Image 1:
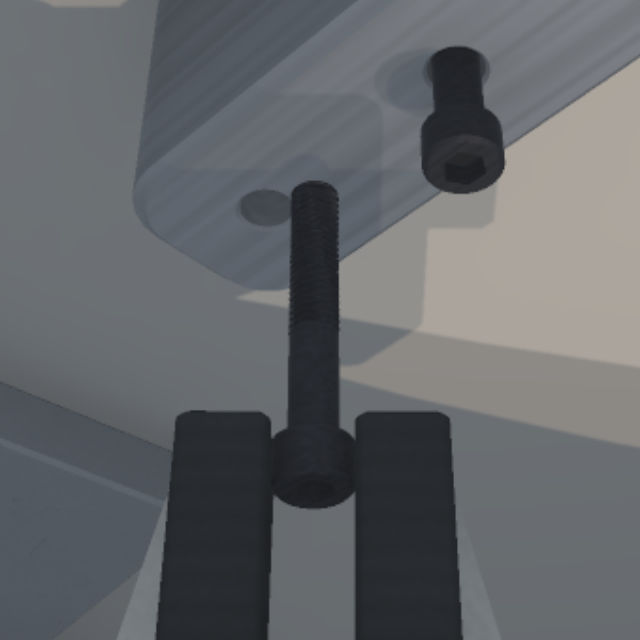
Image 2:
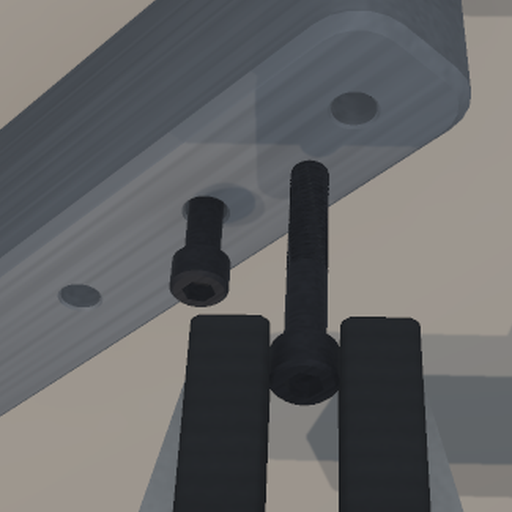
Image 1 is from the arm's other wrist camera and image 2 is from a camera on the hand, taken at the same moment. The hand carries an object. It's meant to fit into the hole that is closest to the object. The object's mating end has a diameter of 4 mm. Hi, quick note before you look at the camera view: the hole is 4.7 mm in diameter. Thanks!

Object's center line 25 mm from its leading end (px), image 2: (304, 365)
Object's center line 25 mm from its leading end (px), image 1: (313, 463)
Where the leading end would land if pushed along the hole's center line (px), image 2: (310, 148)
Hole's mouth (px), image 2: (354, 110)
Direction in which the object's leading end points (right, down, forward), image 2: [0.02, -0.66, 0.76]
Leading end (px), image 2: (309, 173)
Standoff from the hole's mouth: 3 mm
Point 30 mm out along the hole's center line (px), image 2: (358, 361)
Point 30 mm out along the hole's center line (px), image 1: (251, 507)
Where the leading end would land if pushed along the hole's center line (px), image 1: (315, 164)
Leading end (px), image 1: (314, 194)
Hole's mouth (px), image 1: (266, 210)
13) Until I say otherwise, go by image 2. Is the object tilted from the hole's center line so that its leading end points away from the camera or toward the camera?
Away
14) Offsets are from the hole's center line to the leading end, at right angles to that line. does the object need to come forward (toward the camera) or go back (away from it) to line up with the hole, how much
forward, 6 mm
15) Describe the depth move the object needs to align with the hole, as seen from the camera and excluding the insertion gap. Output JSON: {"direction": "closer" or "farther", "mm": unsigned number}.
{"direction": "closer", "mm": 6}
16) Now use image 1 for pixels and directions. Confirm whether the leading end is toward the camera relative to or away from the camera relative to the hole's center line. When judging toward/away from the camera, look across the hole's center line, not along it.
Toward
